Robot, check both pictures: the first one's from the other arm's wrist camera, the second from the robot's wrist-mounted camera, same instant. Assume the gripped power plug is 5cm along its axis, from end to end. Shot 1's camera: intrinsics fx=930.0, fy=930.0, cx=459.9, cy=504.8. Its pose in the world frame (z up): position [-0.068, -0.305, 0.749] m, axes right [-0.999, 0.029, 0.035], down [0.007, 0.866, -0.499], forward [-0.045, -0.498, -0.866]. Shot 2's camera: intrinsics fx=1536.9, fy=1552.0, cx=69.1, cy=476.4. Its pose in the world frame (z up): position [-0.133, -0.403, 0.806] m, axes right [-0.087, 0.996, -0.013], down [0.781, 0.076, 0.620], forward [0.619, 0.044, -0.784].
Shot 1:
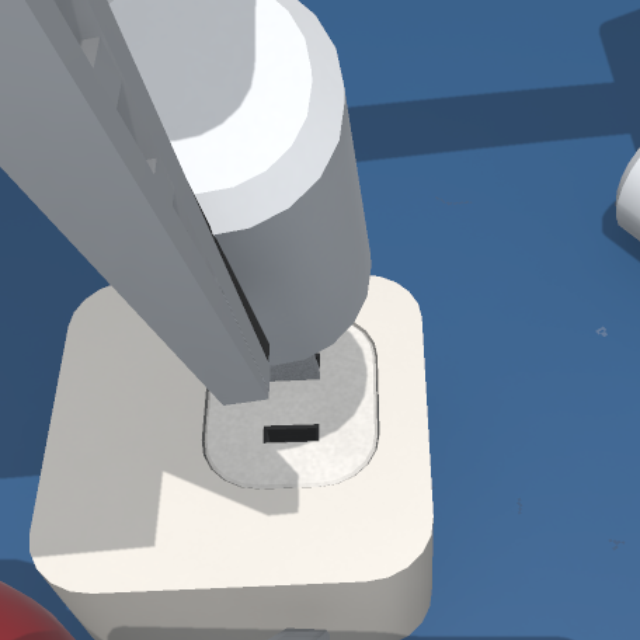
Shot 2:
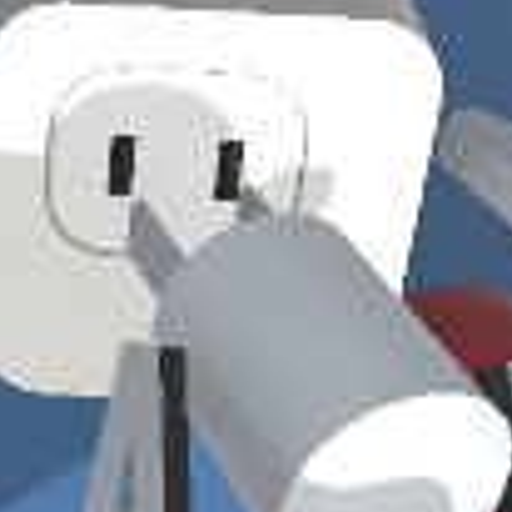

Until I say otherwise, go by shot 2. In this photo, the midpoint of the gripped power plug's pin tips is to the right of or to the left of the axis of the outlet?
Right

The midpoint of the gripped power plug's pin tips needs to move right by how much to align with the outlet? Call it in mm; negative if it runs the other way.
-1

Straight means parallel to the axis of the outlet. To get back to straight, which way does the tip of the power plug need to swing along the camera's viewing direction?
Away from the camera

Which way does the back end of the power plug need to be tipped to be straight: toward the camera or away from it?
The back end needs to be tipped toward the camera.

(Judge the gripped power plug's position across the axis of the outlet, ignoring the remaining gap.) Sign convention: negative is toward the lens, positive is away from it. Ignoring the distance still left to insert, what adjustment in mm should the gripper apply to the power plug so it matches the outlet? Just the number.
2

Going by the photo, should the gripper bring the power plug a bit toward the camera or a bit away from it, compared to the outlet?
A bit away from the camera, 2 mm.

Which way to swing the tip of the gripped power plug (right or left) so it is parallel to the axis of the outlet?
Right

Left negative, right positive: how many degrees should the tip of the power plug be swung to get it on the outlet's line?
19°
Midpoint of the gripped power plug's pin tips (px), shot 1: (293, 328)
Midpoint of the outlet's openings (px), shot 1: (292, 396)
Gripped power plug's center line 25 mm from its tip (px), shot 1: (256, 237)
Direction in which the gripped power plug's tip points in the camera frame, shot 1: [-0.03, 0.18, 0.98]
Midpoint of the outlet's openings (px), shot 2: (175, 168)
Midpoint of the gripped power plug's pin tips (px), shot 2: (188, 217)
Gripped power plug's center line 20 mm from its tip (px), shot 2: (263, 318)
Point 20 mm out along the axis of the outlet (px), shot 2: (182, 255)
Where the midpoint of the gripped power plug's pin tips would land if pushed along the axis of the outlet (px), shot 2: (182, 152)
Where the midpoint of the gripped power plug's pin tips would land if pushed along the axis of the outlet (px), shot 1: (306, 399)

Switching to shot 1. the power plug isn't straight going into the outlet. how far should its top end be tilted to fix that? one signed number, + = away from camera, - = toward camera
+19°

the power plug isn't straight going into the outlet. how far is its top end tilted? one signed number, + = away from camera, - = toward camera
-19°
